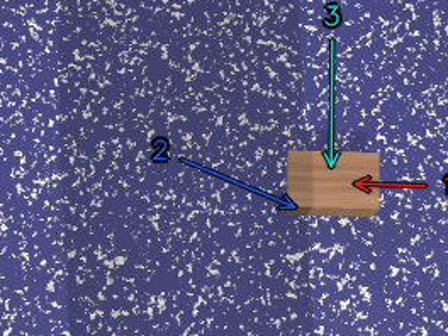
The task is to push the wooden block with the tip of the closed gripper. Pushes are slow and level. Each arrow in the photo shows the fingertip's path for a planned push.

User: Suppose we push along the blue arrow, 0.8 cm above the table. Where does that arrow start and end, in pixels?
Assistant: From [181, 159] to [294, 206]

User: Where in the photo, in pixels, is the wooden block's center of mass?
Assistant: [331, 184]

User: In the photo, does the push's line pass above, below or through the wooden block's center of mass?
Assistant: Below it

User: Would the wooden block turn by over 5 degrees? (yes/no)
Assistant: yes
